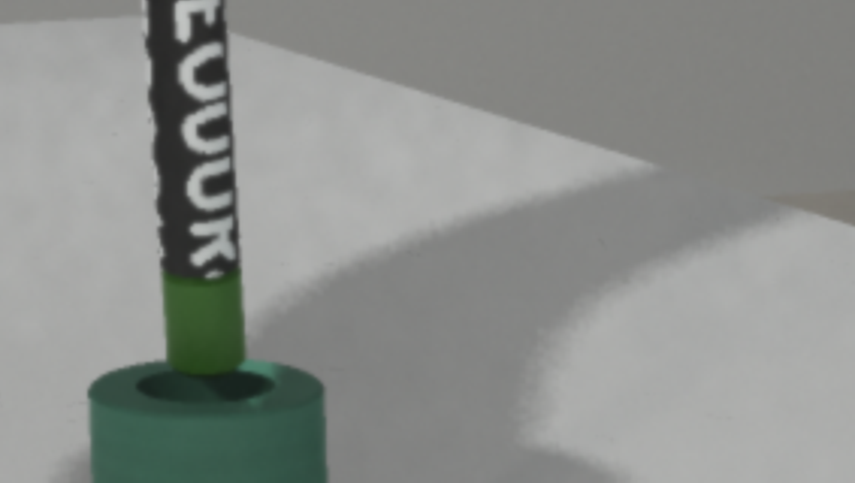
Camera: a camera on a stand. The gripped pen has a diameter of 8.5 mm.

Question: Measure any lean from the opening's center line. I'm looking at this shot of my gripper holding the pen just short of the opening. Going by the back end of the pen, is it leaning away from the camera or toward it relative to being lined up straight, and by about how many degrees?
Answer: Toward the camera, 10°
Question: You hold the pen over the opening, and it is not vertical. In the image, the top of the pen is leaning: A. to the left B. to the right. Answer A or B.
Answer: A
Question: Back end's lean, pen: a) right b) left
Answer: b
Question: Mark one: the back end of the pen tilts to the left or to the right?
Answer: left
